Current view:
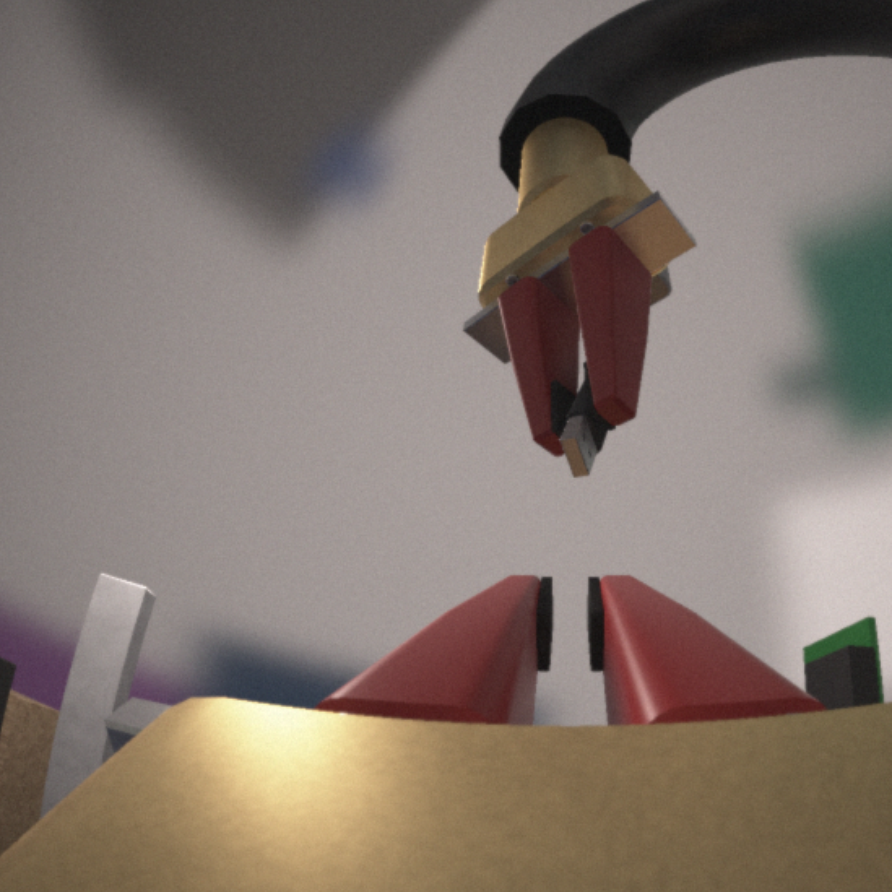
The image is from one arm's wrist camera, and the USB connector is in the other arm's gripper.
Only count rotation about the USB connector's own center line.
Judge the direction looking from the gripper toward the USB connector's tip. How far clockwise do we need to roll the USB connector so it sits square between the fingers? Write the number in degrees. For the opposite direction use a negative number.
18

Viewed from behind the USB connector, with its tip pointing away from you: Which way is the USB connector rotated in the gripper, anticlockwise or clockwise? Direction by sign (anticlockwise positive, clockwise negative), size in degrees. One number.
18

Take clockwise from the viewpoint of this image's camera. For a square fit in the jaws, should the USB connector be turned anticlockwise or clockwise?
anticlockwise

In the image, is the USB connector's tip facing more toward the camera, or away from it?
toward

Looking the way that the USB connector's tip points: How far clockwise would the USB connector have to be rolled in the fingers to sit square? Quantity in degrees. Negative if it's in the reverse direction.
18
